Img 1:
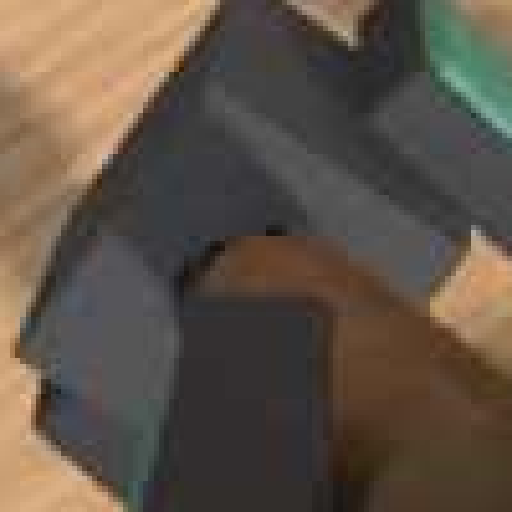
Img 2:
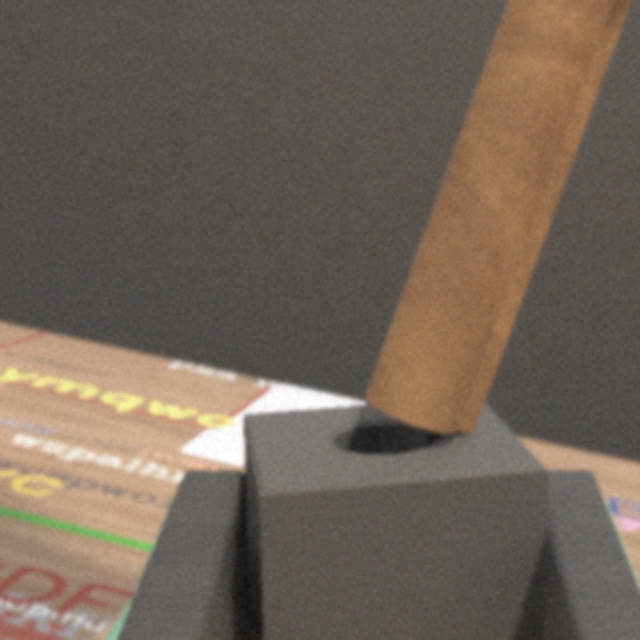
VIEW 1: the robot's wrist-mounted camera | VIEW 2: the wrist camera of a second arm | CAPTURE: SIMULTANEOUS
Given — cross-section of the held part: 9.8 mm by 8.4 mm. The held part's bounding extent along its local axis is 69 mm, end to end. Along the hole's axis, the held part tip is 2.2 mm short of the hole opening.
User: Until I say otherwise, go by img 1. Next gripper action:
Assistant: Swing the held part's rear end 7° to the left and 20° away from the viewer, pivoting on its tip. Roll it 3° clockwise, as seen from its rear end. Move the held part 1.7 mm to the left and 1.8 mm away from the viewer. Then push it straight in.
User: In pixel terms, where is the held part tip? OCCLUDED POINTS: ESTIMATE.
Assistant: [266, 301]
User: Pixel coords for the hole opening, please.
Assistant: [238, 307]
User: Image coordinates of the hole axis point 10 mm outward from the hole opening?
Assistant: [222, 379]
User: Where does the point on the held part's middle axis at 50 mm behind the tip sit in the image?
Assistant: [390, 444]
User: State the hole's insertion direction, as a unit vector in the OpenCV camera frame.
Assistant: [-0.01, -0.22, 0.97]
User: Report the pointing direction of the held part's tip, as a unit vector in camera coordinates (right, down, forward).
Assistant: [-0.20, 0.09, 0.97]
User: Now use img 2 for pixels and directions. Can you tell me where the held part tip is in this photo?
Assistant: [411, 413]
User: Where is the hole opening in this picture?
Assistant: [383, 436]
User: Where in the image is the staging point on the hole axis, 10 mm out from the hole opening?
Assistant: [380, 324]
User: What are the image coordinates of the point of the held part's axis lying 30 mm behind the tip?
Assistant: [530, 84]
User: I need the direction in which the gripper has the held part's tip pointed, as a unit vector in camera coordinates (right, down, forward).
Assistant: [-0.34, 0.94, 0.05]
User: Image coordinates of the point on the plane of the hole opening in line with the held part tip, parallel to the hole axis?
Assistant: [411, 437]
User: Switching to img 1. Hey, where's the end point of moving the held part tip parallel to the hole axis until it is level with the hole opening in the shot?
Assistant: [269, 286]
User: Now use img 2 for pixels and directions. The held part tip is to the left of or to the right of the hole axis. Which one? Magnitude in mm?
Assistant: right, 2.5 mm
